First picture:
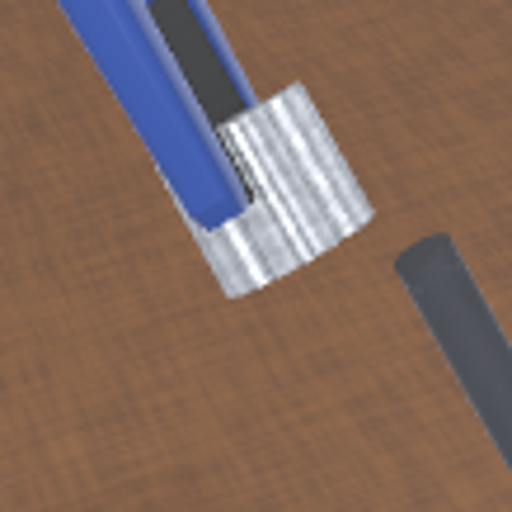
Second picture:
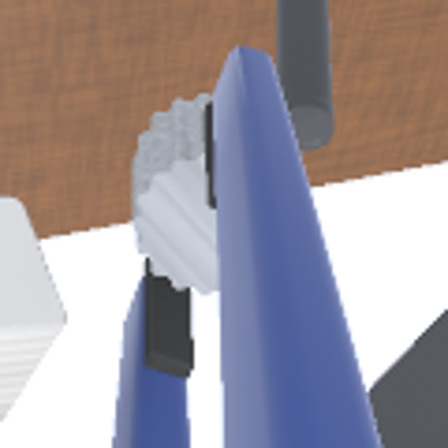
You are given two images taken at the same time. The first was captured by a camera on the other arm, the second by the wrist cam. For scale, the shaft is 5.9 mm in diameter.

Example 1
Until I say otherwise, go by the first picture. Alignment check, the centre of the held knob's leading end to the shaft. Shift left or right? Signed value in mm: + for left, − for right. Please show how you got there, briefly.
Leading end at (301, 255), shaft at (422, 252)
Gap along the axis ≈ 6.1 mm
Pushed straight on, it lands at (333, 310)
Its miss has a component of 105.7 px left
Scale that way ≈ 11.12 px/mm
Offset = 105.7 / 11.12 = 9.5 mm
So: -9.5
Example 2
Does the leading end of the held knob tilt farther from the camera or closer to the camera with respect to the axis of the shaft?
closer
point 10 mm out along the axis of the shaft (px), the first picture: (370, 160)
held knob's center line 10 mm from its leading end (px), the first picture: (245, 156)
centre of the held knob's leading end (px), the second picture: (209, 162)
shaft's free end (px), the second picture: (305, 128)
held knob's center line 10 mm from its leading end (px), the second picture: (212, 208)
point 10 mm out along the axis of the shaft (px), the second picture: (306, 193)
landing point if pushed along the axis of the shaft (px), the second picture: (210, 123)
